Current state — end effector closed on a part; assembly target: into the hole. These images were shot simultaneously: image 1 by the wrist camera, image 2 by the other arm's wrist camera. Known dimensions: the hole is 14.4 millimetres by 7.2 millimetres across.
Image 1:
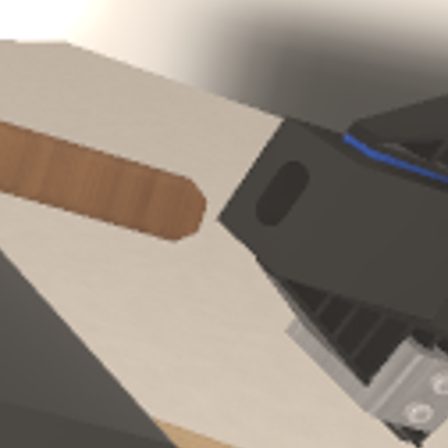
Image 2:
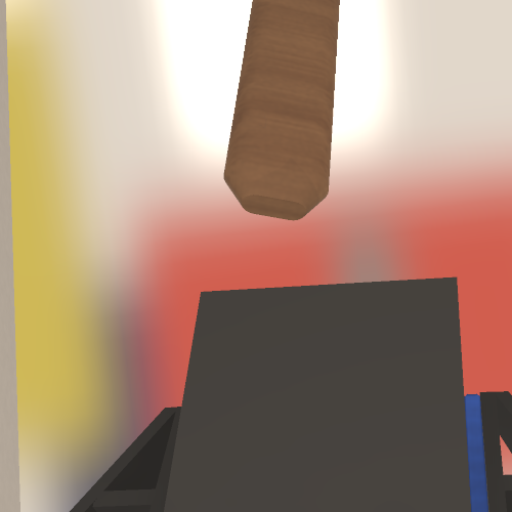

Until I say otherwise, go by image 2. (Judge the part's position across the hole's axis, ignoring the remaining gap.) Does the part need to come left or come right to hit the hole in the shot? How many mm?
Right, 8.6 mm
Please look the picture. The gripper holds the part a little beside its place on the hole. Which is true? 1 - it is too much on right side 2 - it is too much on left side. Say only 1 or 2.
2
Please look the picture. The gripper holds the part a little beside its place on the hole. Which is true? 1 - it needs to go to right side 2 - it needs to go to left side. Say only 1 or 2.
1
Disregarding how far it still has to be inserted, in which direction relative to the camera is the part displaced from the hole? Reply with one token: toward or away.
toward
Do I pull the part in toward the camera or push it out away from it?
Push it out away from the camera, 1.3 mm.
